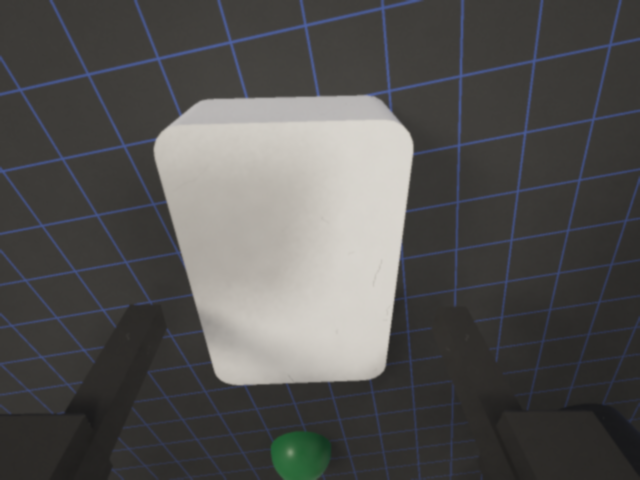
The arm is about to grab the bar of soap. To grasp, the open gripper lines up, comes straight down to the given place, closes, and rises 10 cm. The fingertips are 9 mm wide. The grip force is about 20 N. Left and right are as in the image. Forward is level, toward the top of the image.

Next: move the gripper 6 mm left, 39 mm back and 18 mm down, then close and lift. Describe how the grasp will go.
A finger catches its edge, and pushes it aside.

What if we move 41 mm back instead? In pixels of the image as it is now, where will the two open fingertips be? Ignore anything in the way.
(193, 396) and (413, 394)

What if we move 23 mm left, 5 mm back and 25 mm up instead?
(36, 403) and (366, 401)

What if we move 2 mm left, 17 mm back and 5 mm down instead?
(177, 338) and (413, 338)
